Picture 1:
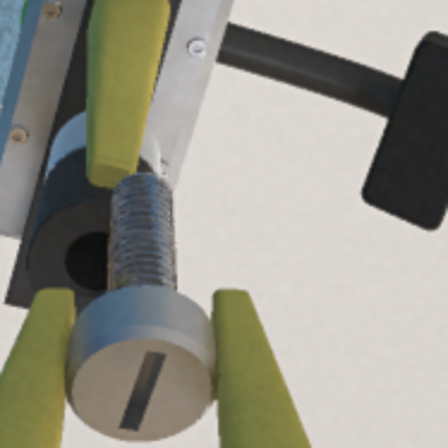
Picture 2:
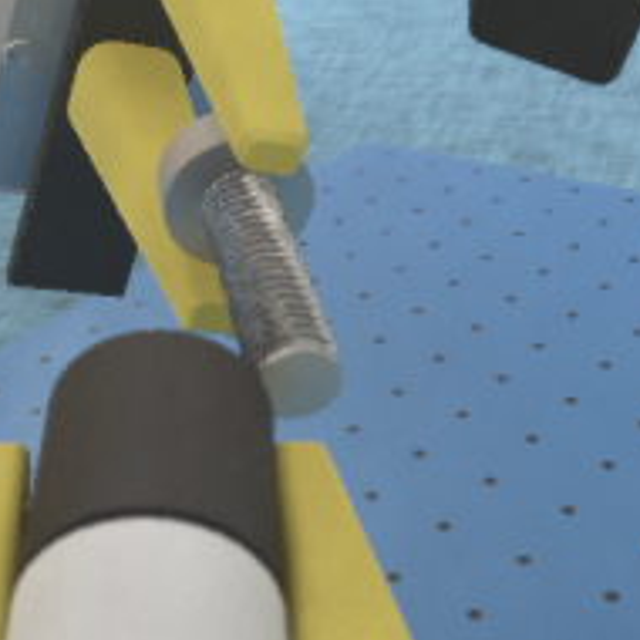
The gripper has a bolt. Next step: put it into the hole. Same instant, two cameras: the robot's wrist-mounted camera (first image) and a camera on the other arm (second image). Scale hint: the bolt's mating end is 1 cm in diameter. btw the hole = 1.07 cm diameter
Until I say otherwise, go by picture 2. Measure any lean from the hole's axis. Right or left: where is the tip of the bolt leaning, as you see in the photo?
right

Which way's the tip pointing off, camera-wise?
Away from the camera.

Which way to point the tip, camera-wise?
Toward the camera.

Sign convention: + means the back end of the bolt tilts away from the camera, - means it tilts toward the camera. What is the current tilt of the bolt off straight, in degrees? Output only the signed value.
-3

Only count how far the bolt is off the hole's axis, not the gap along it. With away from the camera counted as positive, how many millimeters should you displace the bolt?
3.4 mm

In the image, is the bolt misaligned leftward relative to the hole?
No

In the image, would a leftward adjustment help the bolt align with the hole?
Yes
